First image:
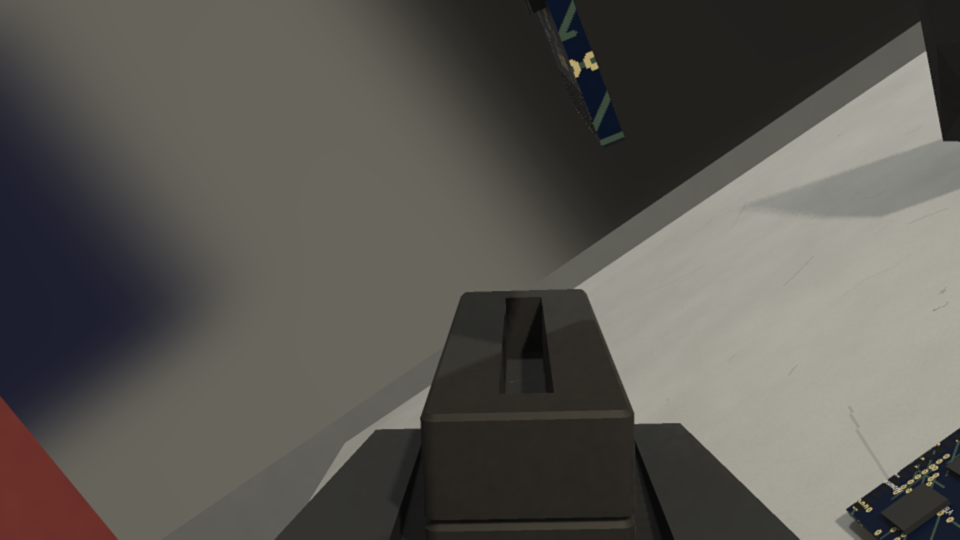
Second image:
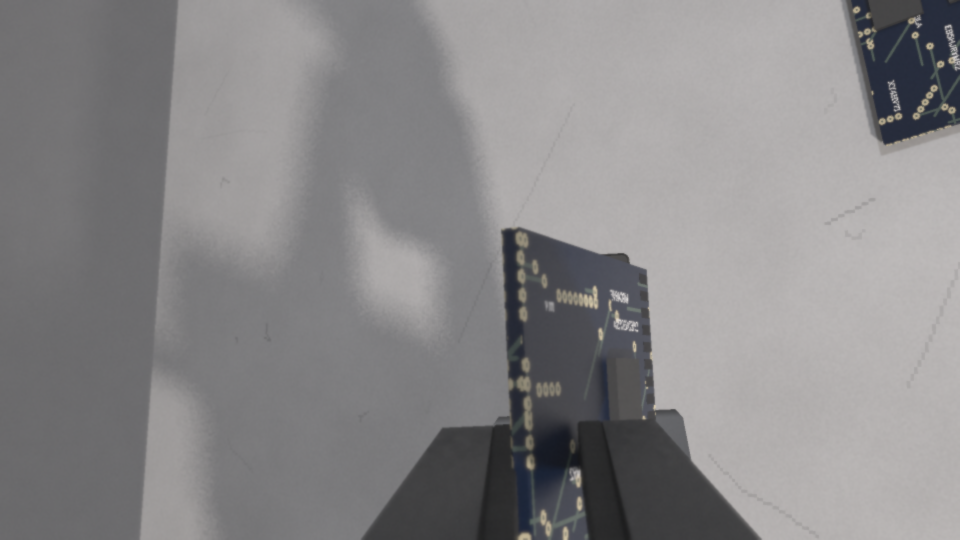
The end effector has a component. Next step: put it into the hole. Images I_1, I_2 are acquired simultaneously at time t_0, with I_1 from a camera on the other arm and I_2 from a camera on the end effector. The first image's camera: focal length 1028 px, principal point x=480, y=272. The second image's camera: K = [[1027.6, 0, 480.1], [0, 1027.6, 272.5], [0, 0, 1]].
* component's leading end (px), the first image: x=593, y=119
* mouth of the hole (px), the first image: x=524, y=334
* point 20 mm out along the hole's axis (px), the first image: x=518, y=104
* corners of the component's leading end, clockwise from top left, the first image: x=573, y=105, x=587, y=99, x=625, y=140, x=603, y=149
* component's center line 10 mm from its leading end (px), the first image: x=550, y=6
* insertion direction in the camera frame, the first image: [0.03, 0.99, 0.14]
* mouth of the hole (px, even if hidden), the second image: x=590, y=431
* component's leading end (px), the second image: x=650, y=426
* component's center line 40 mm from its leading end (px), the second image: x=527, y=452
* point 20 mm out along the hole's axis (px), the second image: x=596, y=423
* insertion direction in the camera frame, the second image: [0.07, 0.20, 0.98]
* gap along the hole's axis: 18.5 mm
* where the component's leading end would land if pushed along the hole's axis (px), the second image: x=637, y=434
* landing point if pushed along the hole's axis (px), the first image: x=597, y=334
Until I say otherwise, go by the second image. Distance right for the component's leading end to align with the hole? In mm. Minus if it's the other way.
-6.4
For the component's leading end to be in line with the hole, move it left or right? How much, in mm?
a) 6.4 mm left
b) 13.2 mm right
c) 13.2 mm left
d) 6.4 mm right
a
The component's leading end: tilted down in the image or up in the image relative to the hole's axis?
up
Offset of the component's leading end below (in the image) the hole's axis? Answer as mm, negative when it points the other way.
0.3
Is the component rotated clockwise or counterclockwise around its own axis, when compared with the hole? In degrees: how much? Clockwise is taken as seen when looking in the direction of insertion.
clockwise, 1°
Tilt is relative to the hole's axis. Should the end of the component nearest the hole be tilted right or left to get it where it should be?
left
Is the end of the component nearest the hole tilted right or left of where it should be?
right
